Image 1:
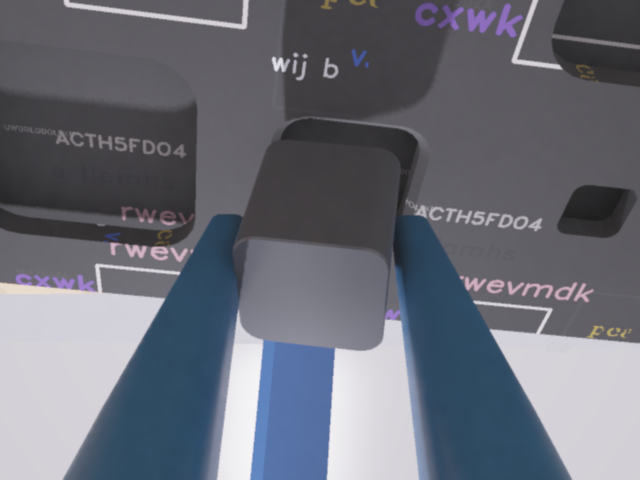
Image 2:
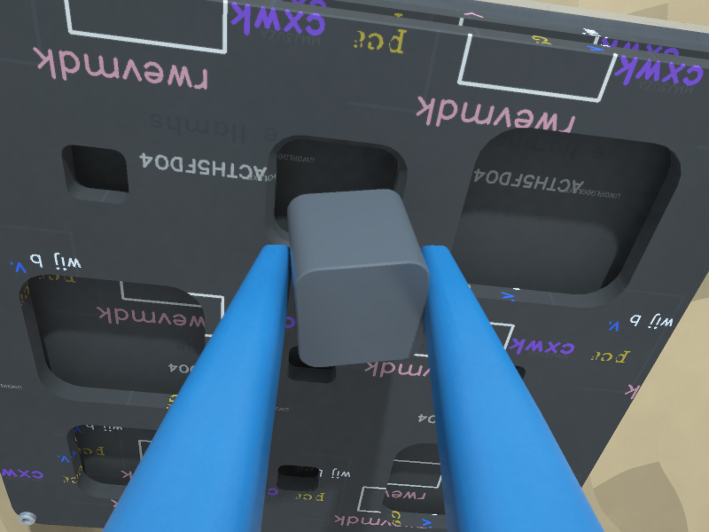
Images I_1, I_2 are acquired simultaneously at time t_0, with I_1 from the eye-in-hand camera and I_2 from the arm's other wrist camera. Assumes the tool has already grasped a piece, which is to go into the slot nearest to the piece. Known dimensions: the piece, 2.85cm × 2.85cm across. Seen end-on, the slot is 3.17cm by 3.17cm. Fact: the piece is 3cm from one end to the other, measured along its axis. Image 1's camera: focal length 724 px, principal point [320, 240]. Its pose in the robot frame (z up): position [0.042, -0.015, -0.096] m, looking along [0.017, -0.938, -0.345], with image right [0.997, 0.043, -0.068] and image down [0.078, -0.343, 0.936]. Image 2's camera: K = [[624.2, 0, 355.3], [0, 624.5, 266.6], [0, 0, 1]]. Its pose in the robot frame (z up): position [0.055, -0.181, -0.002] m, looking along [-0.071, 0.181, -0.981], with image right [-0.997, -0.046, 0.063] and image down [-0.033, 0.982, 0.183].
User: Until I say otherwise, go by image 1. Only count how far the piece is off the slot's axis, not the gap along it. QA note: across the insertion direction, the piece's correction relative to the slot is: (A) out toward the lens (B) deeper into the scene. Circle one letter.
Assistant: B
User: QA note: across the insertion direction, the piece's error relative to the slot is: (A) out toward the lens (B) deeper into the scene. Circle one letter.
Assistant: A
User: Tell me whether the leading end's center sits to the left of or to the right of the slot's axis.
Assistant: left
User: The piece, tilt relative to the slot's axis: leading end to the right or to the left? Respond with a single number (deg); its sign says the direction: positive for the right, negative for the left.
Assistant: 7.5
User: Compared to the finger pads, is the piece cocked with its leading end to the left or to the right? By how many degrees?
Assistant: 8.0° right
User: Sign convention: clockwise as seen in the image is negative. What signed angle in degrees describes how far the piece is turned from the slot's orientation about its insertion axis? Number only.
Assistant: 7.3
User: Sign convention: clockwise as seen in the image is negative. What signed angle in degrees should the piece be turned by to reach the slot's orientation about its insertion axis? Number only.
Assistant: -7.3
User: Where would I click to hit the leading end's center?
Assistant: [331, 196]
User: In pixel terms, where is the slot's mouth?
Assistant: [344, 184]
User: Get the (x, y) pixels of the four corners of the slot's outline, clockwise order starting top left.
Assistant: [282, 120], [426, 136], [397, 240], [270, 227]
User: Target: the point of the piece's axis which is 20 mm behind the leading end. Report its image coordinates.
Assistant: [318, 260]
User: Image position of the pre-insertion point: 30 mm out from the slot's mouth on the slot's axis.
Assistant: [346, 278]
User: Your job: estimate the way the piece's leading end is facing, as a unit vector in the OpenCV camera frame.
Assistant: [0.14, -0.68, 0.72]
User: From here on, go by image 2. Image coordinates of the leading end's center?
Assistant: [345, 239]
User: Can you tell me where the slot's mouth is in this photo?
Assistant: [333, 201]
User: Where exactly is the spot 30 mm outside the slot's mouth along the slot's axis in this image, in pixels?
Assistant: [331, 270]
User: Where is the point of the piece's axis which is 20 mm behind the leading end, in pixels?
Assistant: [356, 288]
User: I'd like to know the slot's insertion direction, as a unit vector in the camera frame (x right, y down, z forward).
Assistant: [-0.01, -0.60, 0.80]
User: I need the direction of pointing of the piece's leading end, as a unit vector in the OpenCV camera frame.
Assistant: [-0.14, -0.60, 0.79]
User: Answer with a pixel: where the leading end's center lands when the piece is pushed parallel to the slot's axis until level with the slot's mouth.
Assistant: [345, 218]
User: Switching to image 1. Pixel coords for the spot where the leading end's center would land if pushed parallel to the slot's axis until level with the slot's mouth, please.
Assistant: [331, 167]
